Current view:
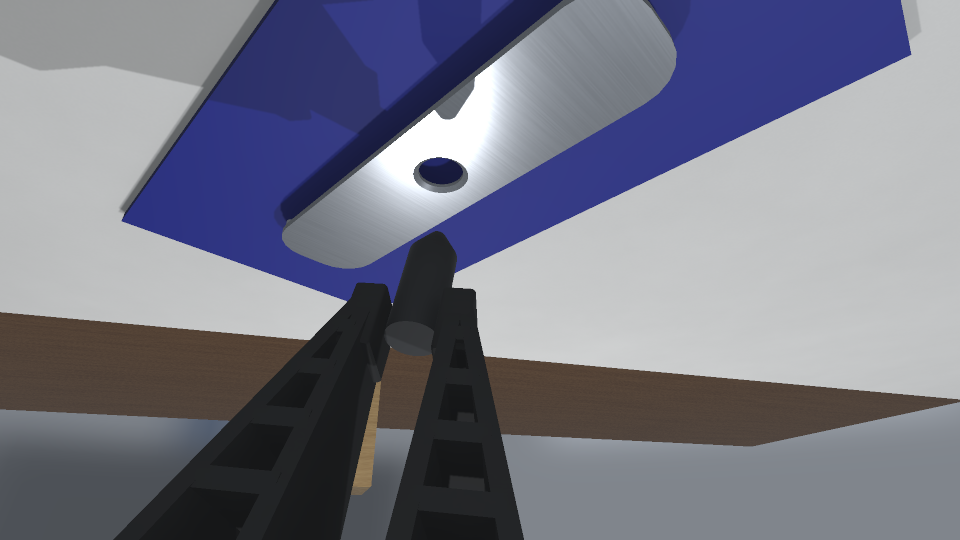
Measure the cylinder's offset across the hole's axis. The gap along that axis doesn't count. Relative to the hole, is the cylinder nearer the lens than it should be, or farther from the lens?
Nearer

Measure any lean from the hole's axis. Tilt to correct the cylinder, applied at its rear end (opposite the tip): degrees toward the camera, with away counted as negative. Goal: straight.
-16°

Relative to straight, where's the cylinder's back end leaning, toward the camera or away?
It's leaning toward the camera.

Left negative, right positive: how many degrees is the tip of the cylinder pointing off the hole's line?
8°

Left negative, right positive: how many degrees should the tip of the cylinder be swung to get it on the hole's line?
-8°

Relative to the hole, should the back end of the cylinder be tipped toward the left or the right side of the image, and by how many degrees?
Toward the right side, 8 degrees
